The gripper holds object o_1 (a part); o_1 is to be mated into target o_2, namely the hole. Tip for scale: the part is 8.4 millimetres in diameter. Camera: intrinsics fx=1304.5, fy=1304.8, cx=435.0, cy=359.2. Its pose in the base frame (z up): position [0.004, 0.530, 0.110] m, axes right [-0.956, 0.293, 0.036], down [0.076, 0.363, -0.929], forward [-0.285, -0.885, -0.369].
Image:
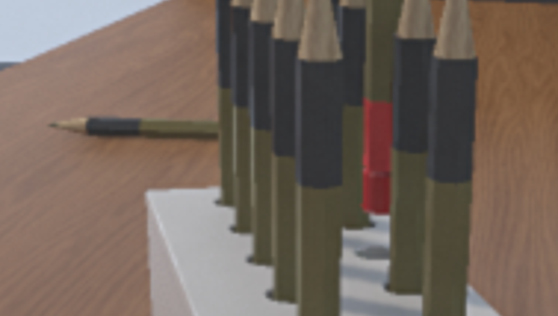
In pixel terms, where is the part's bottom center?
[382, 211]
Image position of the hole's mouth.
[378, 252]
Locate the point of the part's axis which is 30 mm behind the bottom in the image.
[385, 67]
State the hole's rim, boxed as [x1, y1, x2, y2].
[355, 246, 402, 259]
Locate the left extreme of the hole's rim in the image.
[355, 252]
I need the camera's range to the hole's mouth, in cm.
28.5 cm
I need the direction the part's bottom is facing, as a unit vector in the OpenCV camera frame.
[-0.04, 0.93, 0.37]
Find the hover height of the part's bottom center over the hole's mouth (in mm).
10.8 mm
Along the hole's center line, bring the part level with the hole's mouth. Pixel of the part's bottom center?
[381, 260]
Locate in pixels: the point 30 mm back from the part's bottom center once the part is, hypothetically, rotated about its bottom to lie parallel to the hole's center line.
[385, 67]
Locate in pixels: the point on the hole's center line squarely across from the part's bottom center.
[379, 204]
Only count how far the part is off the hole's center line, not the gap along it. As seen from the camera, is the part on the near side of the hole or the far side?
near
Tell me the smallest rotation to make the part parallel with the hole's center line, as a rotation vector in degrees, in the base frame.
[0, 0, 0]
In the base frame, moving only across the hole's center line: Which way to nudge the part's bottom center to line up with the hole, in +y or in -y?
-y
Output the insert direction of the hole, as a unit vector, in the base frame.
[0.00, 0.00, -1.00]
